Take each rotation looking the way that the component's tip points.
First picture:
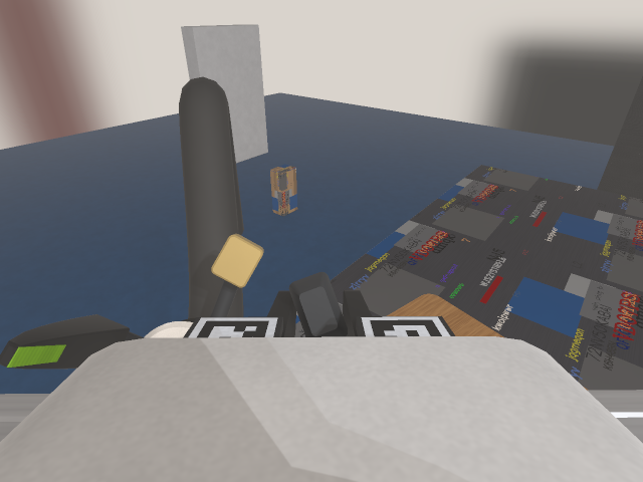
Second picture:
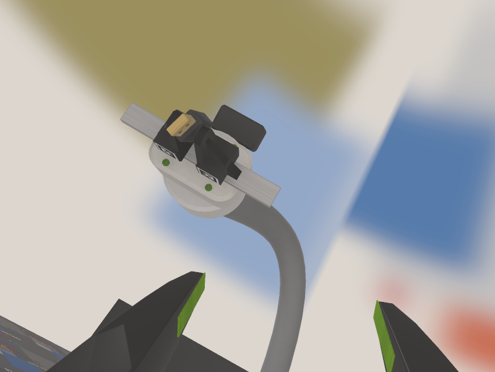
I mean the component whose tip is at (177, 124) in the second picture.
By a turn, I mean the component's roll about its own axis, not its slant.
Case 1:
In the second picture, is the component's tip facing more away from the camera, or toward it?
Toward
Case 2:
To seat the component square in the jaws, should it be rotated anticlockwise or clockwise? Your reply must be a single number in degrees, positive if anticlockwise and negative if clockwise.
-20
